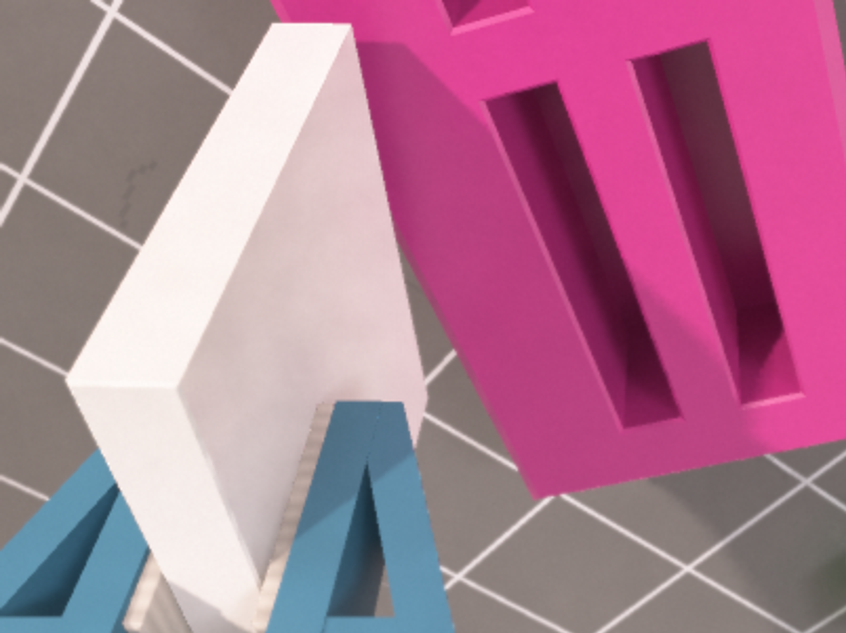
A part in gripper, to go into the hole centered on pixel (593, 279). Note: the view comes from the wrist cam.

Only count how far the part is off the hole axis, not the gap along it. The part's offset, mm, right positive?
-20 mm
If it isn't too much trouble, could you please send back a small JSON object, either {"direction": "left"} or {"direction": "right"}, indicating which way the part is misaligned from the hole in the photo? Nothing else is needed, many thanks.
{"direction": "left"}
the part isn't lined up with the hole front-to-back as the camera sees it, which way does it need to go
back, away from the camera
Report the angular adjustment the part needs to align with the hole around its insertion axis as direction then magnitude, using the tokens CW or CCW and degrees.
CCW 16
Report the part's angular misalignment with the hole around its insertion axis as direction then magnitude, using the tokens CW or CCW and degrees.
CW 16
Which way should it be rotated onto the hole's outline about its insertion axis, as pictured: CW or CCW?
CCW
